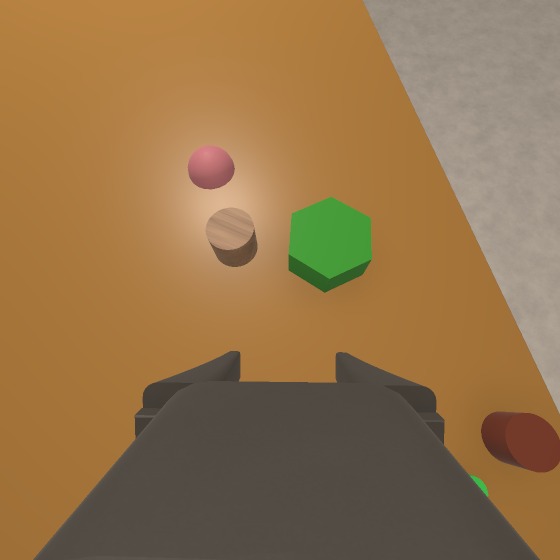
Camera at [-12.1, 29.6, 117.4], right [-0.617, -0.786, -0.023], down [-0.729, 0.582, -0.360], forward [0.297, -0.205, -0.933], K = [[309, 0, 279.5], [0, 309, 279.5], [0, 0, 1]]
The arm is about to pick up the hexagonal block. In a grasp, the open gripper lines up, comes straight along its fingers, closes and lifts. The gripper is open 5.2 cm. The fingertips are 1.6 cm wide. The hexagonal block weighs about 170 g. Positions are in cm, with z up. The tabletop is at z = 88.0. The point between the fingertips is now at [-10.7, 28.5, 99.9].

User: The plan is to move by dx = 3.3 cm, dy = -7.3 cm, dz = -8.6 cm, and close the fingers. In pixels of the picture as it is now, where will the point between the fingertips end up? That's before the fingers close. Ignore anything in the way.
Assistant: [329, 292]

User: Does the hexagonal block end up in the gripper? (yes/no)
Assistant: no

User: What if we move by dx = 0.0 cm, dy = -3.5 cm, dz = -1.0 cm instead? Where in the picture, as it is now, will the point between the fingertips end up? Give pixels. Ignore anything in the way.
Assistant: [333, 329]

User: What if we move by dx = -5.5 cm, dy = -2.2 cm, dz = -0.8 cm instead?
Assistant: [384, 422]
